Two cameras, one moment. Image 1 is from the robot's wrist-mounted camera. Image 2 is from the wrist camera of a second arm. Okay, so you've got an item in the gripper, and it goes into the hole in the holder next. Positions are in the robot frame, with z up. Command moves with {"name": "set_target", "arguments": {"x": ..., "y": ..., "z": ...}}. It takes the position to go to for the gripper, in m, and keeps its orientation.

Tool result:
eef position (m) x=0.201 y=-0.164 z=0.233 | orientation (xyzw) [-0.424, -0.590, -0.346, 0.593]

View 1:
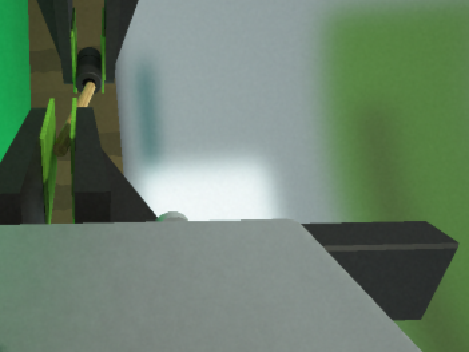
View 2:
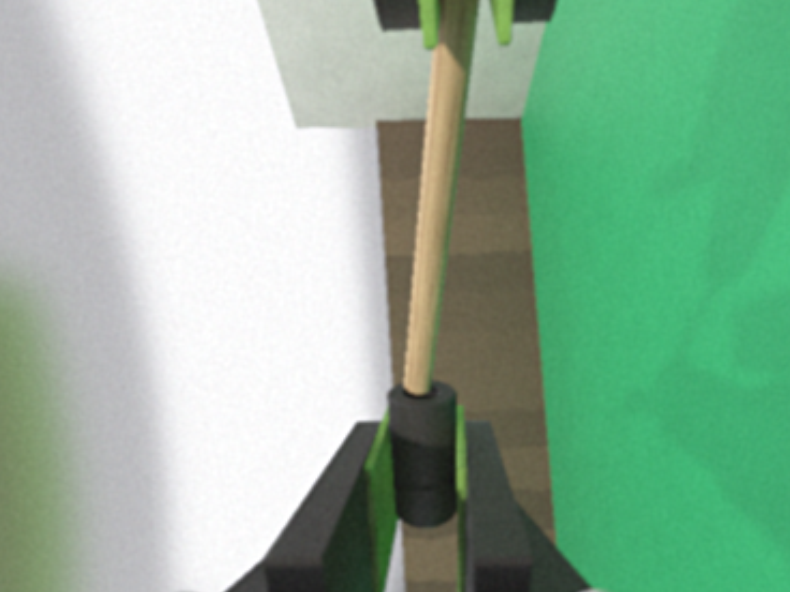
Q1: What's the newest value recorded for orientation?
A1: [-0.424, -0.590, -0.346, 0.593]
